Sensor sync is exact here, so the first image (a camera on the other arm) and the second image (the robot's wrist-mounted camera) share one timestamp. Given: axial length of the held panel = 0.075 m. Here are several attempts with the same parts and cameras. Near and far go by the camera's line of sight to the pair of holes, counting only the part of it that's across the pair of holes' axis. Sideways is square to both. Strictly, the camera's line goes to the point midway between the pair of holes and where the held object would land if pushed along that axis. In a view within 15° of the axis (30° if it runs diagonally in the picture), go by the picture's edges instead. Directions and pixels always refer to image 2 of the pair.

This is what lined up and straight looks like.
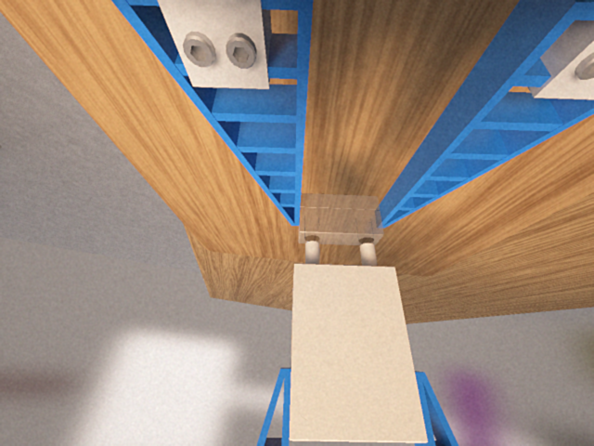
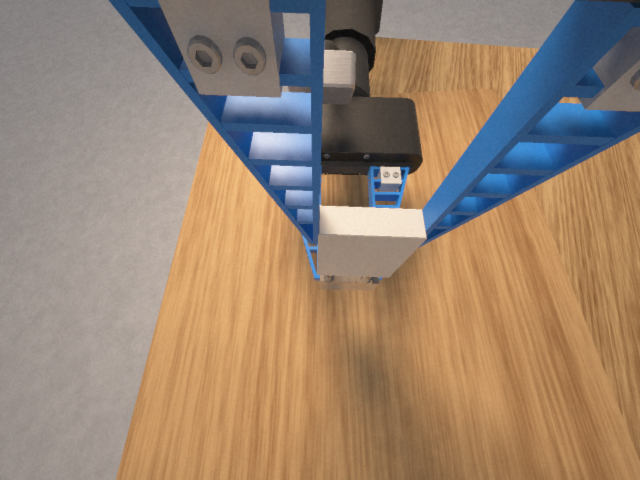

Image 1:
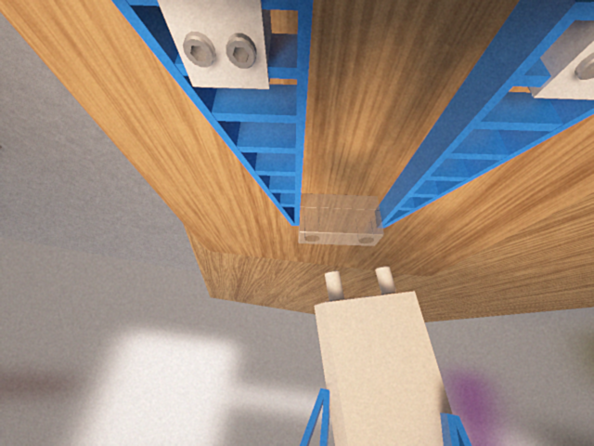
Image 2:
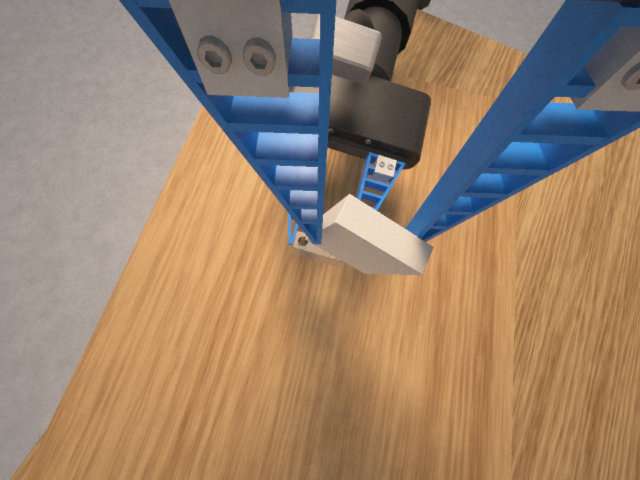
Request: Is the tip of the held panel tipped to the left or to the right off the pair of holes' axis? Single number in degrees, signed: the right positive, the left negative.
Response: -7
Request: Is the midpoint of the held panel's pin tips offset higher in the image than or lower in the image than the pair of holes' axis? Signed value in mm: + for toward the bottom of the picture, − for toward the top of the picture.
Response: 6
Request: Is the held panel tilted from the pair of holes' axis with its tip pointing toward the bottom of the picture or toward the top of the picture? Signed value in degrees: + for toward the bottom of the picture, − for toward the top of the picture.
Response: -9
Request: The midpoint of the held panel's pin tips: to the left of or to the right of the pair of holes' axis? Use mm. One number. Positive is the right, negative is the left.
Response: 8
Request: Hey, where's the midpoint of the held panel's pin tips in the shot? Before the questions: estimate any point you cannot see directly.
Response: [334, 249]

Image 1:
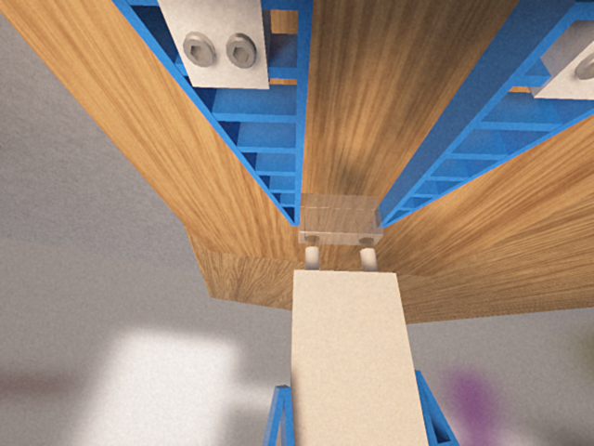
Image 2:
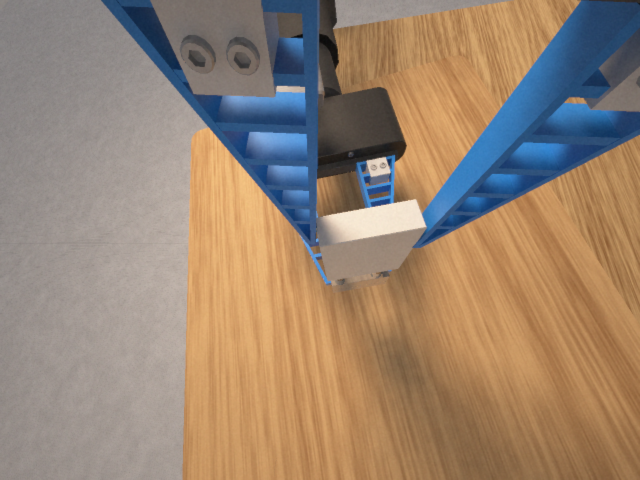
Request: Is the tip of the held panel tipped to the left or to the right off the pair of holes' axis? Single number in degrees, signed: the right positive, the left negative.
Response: 0
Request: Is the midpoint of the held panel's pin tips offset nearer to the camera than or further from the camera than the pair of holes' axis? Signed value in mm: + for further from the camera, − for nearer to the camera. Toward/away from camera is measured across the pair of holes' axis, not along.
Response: 0
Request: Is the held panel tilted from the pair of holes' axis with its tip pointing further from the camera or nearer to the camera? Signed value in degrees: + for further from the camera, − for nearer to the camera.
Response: 0
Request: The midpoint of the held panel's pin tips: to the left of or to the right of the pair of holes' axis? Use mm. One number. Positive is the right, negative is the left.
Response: 0
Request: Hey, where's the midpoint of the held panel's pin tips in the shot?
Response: [359, 270]

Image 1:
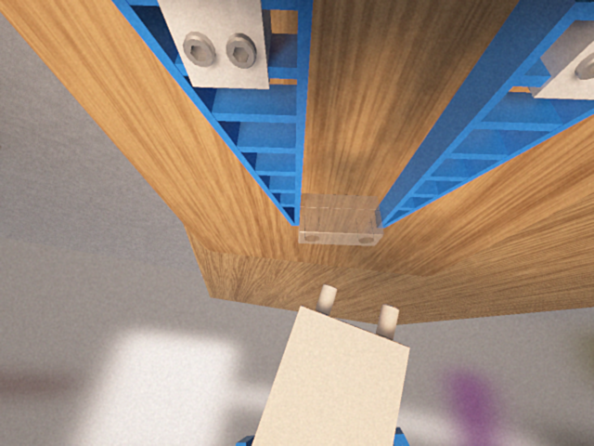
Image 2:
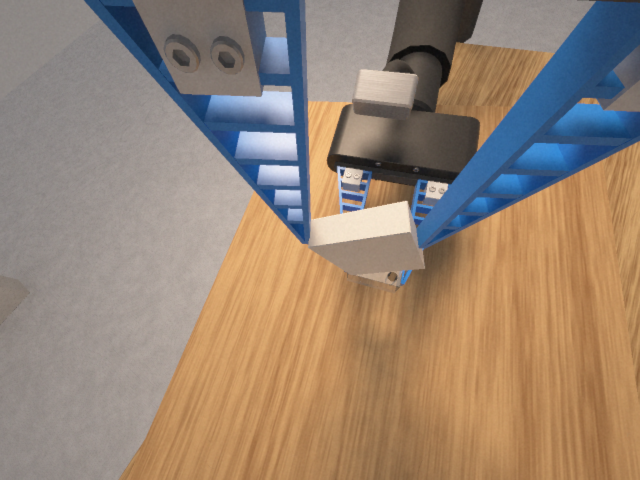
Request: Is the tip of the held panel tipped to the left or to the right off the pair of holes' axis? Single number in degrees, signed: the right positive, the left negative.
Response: 17
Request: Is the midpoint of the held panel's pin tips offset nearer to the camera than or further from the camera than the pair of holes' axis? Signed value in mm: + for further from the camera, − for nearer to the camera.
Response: -1
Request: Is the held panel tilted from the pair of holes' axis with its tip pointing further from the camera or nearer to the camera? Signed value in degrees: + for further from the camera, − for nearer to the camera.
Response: 11
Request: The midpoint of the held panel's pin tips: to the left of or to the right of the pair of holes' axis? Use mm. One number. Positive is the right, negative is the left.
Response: 8
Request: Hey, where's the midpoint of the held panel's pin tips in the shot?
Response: [389, 266]

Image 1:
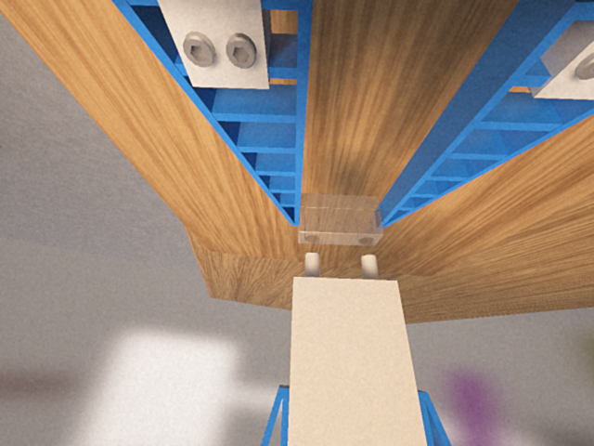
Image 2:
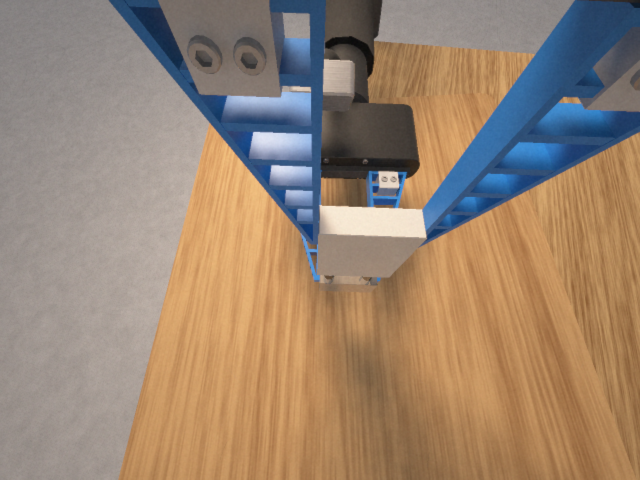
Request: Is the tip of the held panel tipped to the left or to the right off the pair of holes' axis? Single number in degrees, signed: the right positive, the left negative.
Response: 0
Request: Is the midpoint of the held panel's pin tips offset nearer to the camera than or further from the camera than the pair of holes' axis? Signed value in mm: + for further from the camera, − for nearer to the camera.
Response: 0
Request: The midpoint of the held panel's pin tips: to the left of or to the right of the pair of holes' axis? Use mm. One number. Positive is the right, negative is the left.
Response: 0
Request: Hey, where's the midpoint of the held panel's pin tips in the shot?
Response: [350, 271]

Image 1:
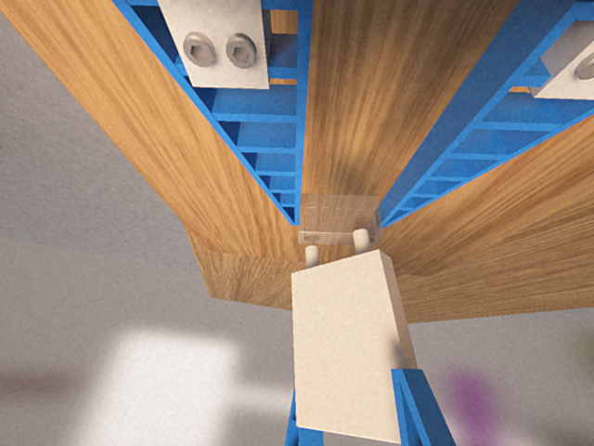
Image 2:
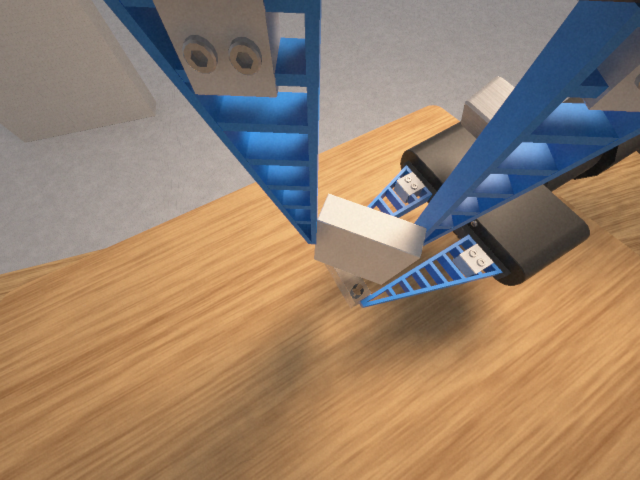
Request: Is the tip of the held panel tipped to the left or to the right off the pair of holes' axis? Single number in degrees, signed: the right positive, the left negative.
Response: -3
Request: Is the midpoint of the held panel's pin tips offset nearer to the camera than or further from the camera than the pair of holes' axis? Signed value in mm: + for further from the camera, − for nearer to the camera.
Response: 3
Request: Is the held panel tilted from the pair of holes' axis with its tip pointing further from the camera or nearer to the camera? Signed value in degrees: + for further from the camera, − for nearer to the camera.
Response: 3
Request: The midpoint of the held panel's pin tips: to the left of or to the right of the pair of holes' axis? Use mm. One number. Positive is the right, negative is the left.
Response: -1
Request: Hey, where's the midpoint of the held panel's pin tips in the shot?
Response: [347, 267]
